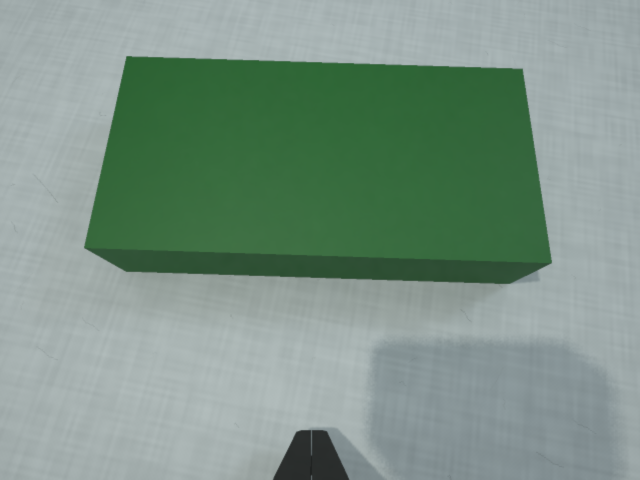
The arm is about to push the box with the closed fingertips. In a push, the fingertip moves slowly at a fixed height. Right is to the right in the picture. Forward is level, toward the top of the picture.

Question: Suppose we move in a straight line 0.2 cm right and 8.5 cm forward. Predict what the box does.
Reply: It slides along with almost no turn.

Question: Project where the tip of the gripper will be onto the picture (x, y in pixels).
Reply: (319, 162)

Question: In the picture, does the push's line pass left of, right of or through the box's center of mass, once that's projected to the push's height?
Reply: Through it
